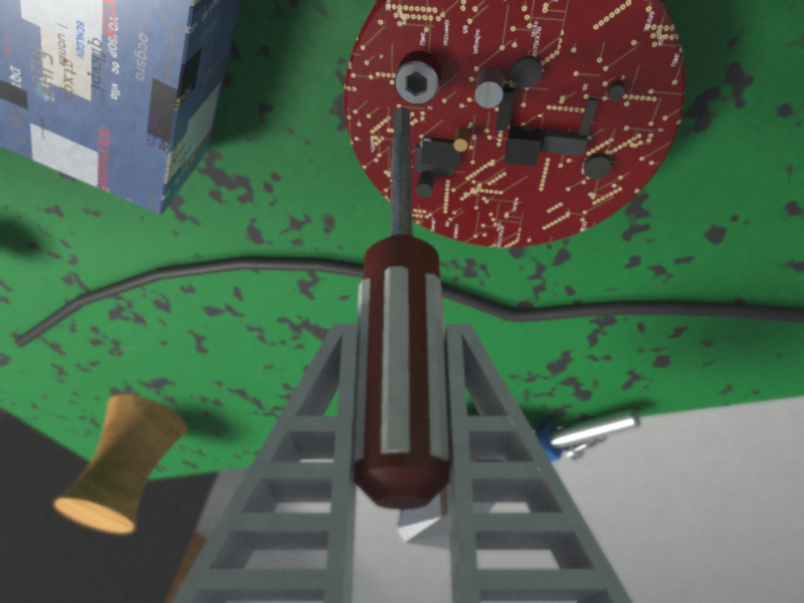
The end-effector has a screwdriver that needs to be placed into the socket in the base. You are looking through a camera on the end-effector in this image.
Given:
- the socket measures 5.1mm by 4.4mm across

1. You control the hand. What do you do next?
Tilt the screwdriver's tail end 12 deg left and 7 deg to the near side, pivoting on its tip. Shift the screwdriver 0.11 cm right and 0.22 cm to the near side. Then guide it straight in.
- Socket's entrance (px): (416, 84)
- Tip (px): (401, 113)
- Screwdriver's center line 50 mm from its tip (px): (401, 302)
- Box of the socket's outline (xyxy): [406, 74, 425, 94]
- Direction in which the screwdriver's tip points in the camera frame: [0.00, -0.83, 0.55]
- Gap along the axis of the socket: 1.02 cm
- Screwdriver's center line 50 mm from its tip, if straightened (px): (350, 268)
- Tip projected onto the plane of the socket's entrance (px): (408, 91)
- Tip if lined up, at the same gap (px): (409, 106)
